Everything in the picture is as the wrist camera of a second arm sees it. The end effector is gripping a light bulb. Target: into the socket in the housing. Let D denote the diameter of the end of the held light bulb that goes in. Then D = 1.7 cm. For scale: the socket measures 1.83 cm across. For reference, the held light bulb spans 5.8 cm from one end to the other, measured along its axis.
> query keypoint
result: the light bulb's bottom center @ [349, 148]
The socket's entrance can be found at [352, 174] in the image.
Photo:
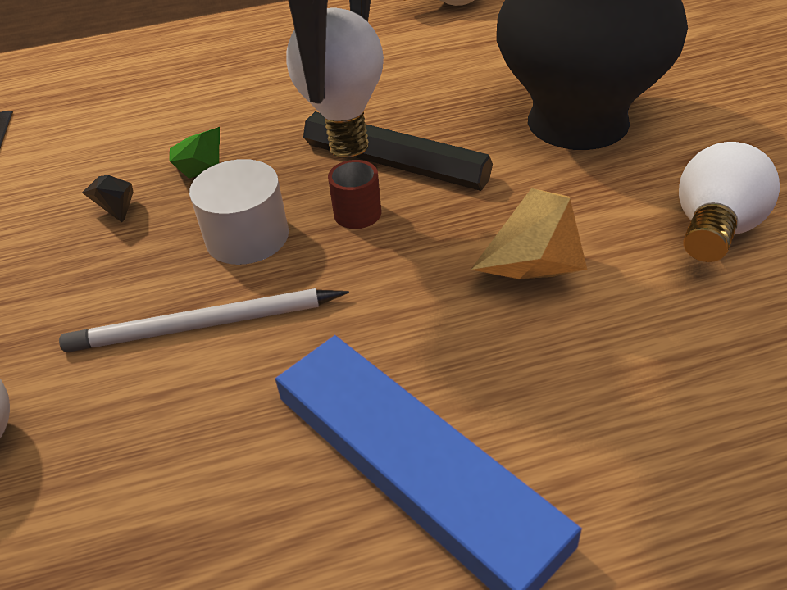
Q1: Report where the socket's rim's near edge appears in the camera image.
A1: [354, 187]
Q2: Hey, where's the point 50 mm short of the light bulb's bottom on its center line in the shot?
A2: [330, 32]
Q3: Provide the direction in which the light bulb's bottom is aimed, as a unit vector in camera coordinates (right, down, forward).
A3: [0.11, 0.79, 0.60]
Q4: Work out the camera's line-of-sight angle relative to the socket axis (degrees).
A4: 54°
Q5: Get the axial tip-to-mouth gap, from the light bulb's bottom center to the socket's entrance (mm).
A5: 13.2 mm
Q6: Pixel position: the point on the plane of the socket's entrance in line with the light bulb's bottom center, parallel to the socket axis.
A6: [352, 174]
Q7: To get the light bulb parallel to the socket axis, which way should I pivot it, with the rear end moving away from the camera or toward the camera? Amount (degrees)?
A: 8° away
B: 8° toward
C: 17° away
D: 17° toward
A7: B
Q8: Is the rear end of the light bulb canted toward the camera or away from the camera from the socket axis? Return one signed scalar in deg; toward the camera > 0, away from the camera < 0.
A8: -8
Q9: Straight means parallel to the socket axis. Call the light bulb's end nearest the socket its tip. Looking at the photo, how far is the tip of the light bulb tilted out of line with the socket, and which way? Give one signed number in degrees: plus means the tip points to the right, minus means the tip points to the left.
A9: 2°
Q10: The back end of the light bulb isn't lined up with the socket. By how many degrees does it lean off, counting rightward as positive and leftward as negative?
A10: -2°
